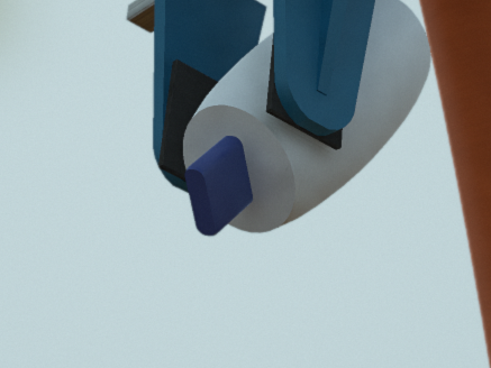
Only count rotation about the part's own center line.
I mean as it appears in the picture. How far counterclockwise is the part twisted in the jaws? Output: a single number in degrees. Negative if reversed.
-28
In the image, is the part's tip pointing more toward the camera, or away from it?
toward
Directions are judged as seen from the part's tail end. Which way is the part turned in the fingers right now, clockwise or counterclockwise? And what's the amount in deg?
counterclockwise, 28°
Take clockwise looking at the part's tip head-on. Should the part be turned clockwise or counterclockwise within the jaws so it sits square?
counterclockwise
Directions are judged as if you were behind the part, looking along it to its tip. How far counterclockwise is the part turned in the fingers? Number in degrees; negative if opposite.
28
